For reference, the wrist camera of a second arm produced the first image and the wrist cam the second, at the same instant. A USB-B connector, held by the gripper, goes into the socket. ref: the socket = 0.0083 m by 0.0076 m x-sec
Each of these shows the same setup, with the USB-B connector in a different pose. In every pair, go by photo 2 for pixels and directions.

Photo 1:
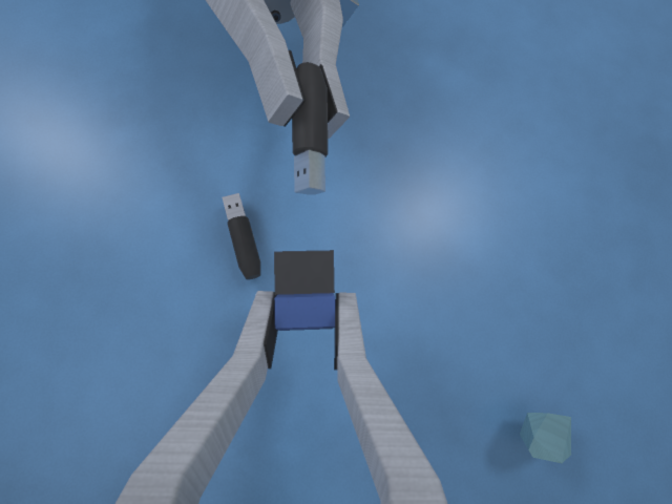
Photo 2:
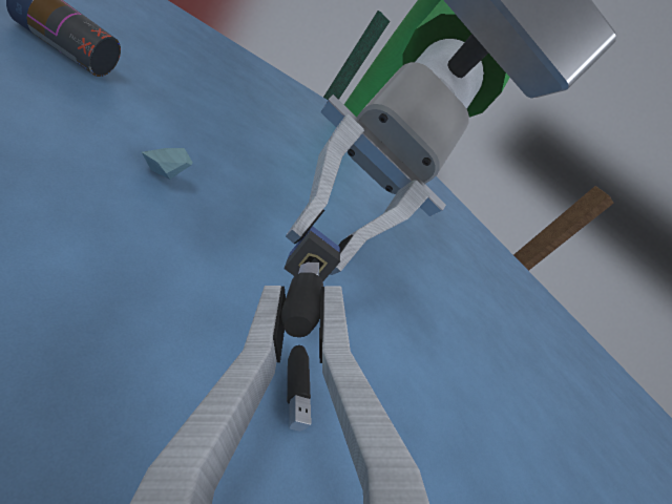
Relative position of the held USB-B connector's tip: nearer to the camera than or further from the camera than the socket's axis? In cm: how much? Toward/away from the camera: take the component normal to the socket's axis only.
nearer, 0.44 cm
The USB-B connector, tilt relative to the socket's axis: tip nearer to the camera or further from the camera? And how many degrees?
nearer, 2 degrees
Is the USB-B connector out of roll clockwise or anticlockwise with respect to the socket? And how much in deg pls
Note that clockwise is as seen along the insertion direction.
anticlockwise, 38 degrees
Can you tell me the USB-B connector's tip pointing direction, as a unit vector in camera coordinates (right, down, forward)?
[0.02, -0.34, 0.94]

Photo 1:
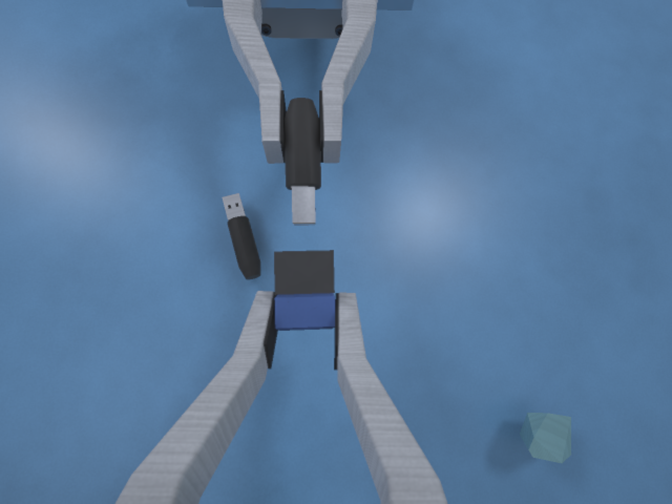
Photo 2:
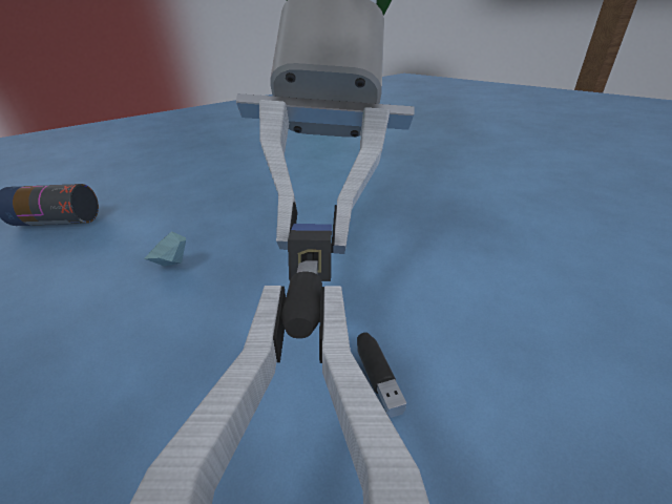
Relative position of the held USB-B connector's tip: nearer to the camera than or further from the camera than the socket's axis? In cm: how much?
0.00 cm
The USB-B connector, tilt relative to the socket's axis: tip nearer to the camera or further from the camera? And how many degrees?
0 degrees
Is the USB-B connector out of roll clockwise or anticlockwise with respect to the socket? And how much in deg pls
0 degrees
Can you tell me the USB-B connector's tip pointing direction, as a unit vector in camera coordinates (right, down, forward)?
[-0.01, -0.37, 0.93]

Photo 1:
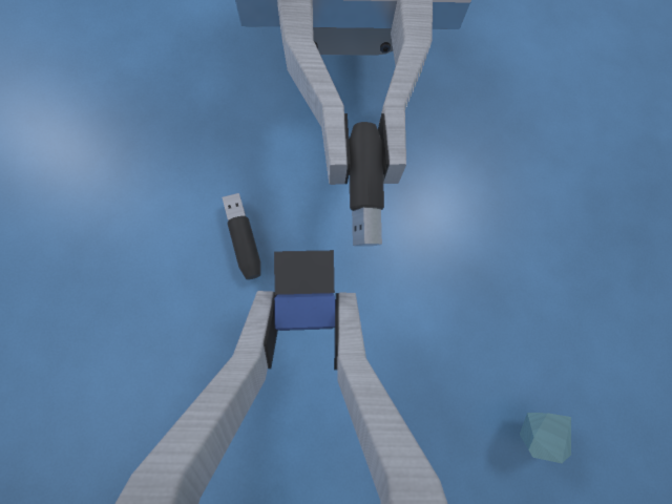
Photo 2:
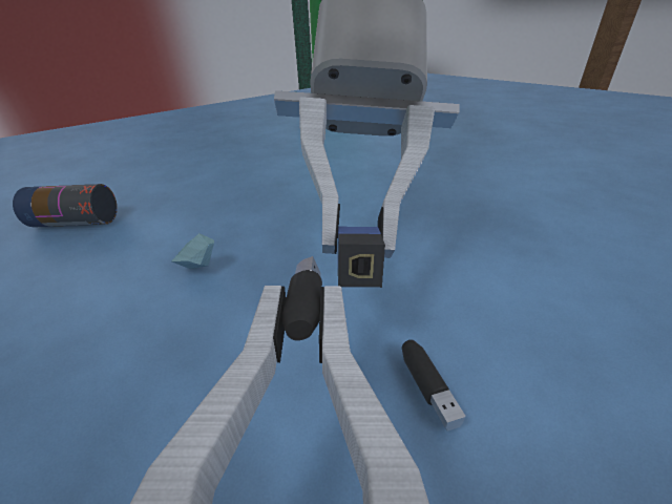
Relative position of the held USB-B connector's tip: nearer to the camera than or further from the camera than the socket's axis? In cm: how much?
nearer, 0.05 cm
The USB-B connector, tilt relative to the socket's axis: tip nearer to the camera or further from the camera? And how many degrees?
nearer, 2 degrees
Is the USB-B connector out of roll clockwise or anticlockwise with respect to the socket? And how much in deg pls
anticlockwise, 22 degrees
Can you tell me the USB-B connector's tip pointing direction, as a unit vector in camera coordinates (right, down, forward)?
[-0.01, -0.41, 0.91]
